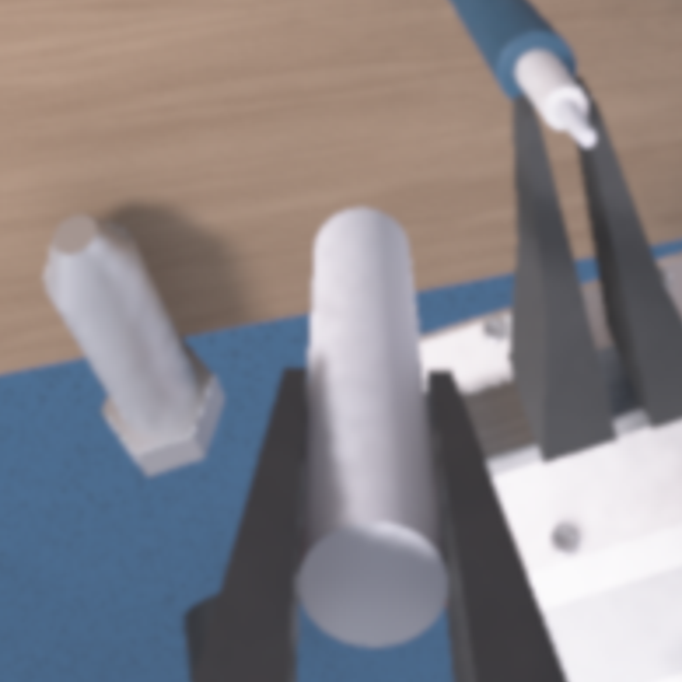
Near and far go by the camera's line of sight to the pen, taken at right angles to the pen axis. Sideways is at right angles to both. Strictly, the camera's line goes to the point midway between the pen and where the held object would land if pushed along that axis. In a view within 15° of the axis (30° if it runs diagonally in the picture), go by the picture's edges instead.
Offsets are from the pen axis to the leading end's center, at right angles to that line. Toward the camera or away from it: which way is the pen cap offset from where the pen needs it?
Away

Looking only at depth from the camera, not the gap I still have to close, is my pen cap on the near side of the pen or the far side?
It's on the far side.

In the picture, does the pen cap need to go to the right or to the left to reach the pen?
It needs to go to the right.

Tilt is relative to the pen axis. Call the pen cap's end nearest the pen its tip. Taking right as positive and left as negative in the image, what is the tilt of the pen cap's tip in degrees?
3.8°

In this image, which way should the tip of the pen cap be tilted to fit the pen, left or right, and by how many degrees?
Left, 3.8 degrees

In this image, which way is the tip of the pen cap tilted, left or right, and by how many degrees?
Right, 3.8 degrees
